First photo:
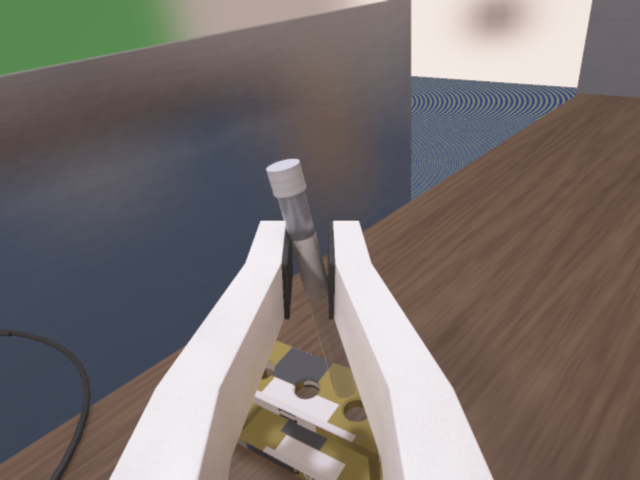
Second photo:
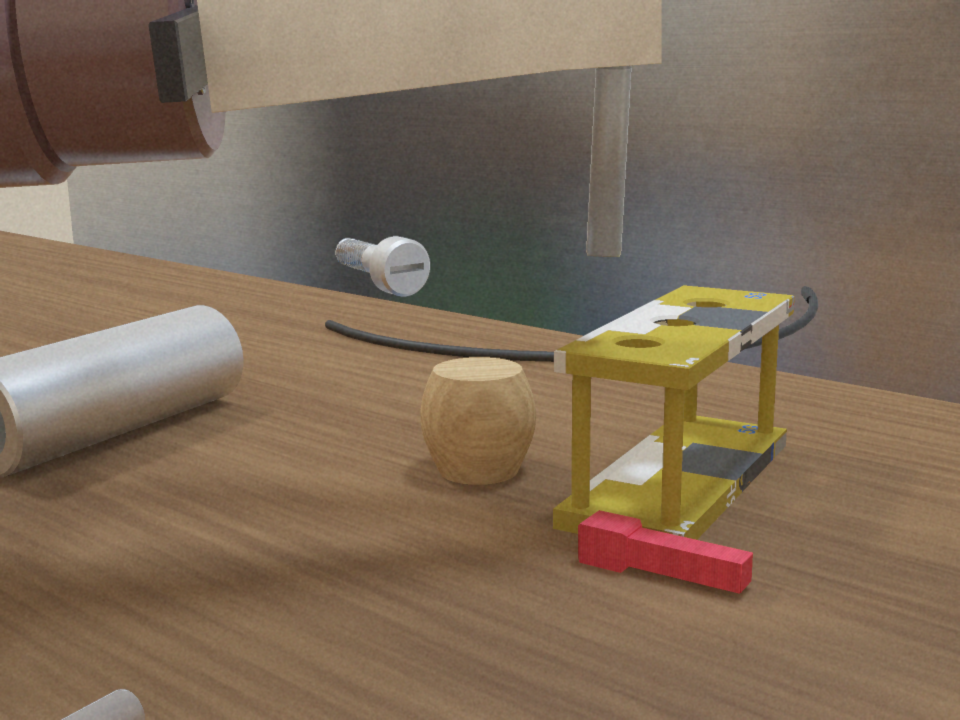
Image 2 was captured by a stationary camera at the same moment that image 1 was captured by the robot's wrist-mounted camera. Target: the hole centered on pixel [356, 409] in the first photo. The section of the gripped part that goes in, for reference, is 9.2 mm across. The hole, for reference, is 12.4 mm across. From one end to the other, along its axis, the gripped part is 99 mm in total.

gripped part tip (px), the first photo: (345, 390)
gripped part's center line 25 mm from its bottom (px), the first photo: (332, 343)
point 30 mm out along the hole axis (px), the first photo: (352, 360)
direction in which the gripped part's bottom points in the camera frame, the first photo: [0.23, 0.87, 0.44]
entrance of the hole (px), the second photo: (638, 341)
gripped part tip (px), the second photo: (603, 256)
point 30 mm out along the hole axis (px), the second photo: (641, 229)
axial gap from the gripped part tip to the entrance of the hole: 22.5 mm
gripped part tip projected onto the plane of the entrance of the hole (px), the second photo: (602, 338)
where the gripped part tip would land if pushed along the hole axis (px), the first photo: (349, 426)
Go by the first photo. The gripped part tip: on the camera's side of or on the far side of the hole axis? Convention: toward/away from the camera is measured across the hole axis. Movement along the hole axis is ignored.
camera's side
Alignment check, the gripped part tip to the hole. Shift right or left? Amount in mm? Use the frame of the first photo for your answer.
right, 4.0 mm
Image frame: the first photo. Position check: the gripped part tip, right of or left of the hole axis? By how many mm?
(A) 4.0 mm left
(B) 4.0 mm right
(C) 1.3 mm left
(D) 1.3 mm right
A
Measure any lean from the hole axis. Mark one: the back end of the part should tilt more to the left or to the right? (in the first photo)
right
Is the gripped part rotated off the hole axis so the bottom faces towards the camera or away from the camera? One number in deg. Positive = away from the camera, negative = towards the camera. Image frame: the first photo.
-4
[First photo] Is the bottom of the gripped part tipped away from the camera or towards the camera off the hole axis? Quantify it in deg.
towards, 4°
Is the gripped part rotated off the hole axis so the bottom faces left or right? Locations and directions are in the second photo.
left
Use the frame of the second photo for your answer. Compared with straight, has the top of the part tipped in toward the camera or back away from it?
It has tipped 8 degrees back away from the camera.
